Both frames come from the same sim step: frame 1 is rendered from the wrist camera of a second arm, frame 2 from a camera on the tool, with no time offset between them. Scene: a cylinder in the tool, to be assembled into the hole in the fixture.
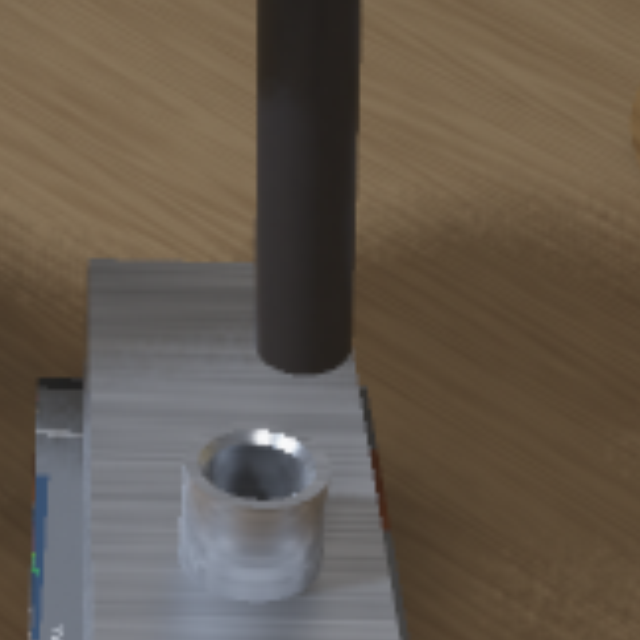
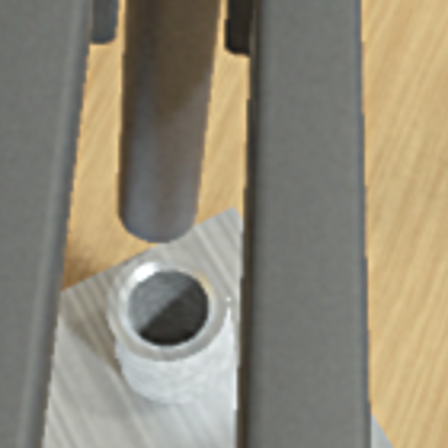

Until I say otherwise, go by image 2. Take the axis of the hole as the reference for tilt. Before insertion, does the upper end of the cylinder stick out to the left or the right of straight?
right
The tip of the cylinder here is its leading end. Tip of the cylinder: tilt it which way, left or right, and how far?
7.6° to the right
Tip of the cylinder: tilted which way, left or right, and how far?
7.6° to the left
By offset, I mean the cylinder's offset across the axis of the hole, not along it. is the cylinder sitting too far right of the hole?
yes
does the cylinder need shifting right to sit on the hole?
no
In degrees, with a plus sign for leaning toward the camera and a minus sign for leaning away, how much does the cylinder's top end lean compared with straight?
+1.8°
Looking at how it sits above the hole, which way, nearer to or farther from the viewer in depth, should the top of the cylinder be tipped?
Away from the viewer
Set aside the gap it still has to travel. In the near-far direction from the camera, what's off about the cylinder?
It's too far from the camera.
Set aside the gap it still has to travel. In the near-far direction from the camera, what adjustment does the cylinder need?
Move it nearer the camera.
